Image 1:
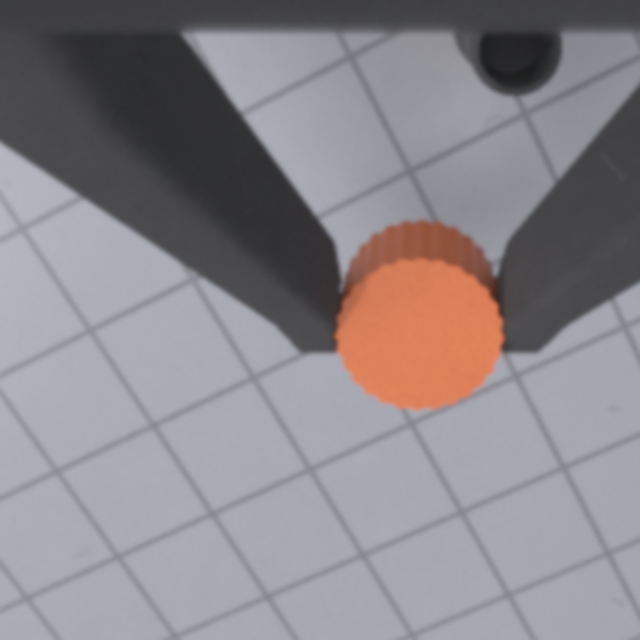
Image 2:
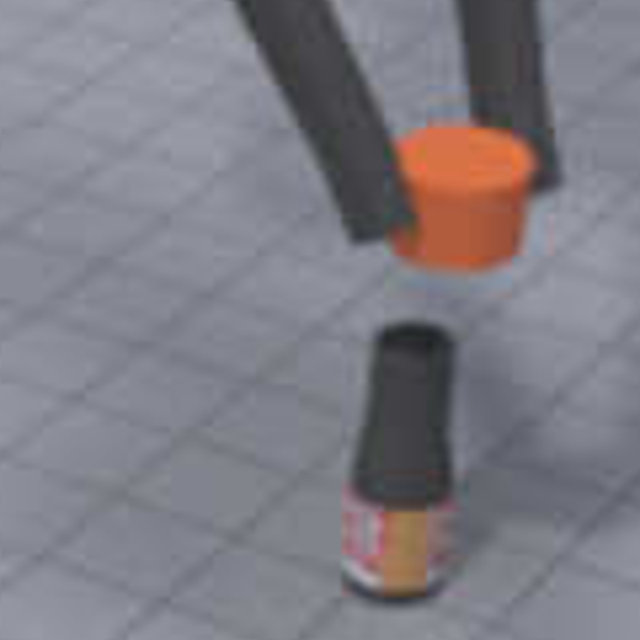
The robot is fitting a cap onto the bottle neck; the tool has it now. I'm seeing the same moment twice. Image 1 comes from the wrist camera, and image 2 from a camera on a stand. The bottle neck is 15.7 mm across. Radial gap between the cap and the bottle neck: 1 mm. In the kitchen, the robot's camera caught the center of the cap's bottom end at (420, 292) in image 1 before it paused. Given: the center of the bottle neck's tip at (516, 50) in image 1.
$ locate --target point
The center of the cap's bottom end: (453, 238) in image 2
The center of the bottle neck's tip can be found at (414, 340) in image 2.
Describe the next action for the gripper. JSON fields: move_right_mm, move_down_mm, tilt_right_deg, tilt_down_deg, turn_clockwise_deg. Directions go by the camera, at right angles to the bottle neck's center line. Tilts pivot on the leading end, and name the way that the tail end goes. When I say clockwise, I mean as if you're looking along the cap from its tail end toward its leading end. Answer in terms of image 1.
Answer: {"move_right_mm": 16.6, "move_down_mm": -29.0, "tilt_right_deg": 1, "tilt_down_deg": -2, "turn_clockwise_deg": 0}
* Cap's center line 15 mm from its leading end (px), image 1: (419, 336)
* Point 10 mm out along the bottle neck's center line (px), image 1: (522, 61)
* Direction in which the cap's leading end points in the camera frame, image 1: [0.02, -0.43, 0.90]
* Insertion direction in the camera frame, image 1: [0.00, -0.40, 0.92]
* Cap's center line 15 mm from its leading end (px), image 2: (462, 158)
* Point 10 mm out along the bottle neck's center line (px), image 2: (419, 291)
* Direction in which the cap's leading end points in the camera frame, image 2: [0.04, 0.80, 0.60]
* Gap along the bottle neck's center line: 37.9 mm
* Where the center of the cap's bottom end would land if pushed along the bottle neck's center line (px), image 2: (433, 432)
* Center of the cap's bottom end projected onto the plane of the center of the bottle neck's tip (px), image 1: (416, 215)

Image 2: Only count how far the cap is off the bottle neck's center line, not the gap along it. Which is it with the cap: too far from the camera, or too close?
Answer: Too close to the camera, 33.0 mm.

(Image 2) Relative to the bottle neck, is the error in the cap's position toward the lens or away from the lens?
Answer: Toward the lens

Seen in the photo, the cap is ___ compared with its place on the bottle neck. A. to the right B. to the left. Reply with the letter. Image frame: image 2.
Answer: A

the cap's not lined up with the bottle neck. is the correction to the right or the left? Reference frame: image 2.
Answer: to the left
